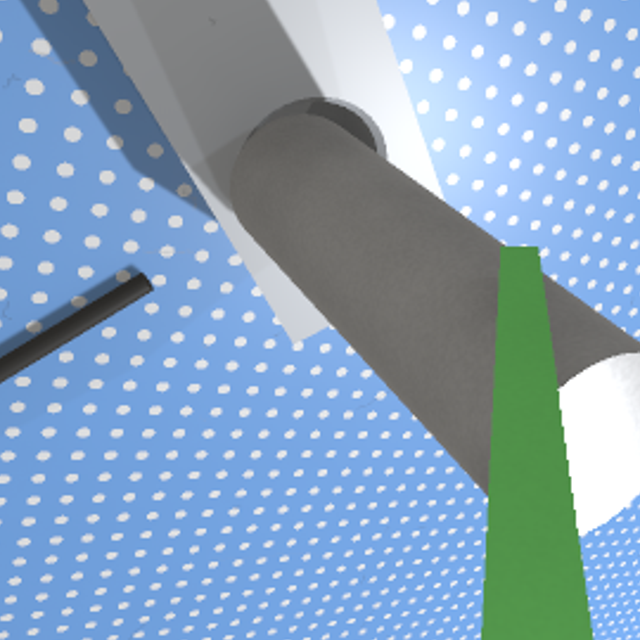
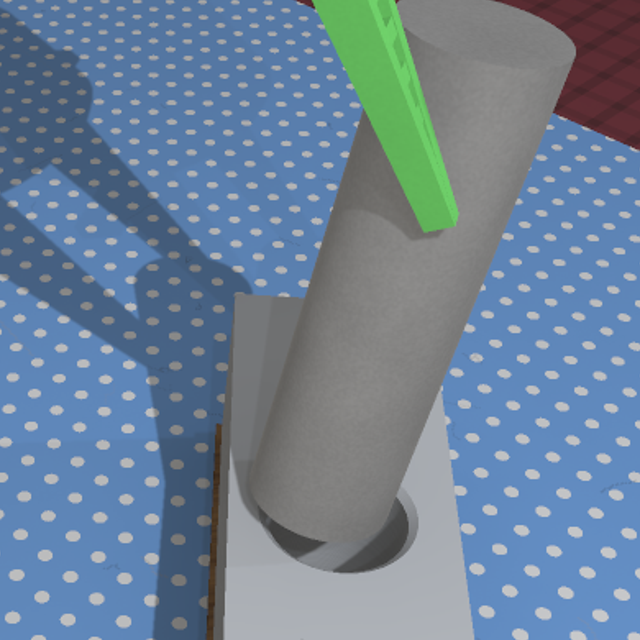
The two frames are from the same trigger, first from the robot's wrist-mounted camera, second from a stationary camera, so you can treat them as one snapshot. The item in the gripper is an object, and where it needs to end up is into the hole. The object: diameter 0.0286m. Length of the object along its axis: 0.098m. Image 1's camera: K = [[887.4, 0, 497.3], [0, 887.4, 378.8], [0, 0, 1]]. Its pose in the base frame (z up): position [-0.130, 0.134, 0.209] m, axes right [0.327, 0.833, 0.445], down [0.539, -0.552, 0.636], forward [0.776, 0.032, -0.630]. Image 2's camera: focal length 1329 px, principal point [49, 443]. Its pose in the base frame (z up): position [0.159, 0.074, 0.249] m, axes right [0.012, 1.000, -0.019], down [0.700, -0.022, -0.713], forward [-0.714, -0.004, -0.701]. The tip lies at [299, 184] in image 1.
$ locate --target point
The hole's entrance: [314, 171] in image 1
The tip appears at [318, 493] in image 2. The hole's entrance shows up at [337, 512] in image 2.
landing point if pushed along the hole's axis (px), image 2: [316, 506]
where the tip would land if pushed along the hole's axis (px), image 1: [293, 175]

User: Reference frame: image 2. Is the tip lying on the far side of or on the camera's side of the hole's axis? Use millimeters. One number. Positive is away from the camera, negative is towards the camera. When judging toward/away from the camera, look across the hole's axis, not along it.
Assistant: +0.6

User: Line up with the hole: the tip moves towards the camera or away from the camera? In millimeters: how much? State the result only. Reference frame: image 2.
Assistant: towards, 0.6 mm
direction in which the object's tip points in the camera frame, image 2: [-0.14, 0.76, 0.63]

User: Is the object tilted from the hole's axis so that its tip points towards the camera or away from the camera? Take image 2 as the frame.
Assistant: towards

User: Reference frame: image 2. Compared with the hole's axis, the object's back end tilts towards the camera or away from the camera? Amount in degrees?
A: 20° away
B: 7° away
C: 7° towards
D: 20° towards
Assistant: B
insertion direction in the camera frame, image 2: [0.02, 0.71, 0.70]
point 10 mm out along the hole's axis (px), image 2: [344, 478]

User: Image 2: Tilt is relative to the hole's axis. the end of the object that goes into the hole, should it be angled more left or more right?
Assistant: right

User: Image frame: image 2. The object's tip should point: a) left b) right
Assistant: b
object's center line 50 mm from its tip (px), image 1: [417, 289]
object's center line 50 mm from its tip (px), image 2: [392, 286]
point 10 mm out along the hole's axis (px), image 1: [330, 195]

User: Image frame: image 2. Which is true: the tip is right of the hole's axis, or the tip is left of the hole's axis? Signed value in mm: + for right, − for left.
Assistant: -4.4

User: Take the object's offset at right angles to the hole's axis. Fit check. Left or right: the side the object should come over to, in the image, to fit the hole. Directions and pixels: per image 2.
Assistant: Right
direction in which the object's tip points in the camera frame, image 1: [-0.54, -0.50, 0.68]

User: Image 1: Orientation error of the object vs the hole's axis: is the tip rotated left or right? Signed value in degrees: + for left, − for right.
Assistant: +9
